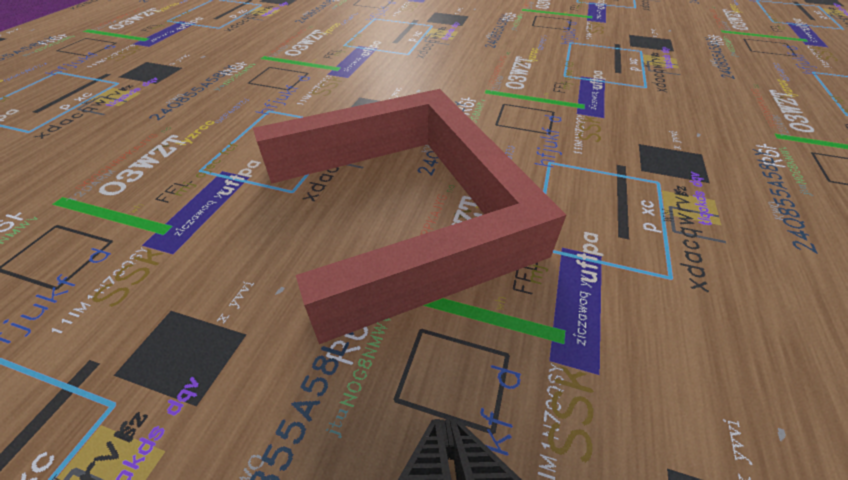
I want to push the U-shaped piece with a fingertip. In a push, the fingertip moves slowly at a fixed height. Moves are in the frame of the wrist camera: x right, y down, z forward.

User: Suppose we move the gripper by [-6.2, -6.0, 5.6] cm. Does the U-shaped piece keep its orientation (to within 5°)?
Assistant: No.
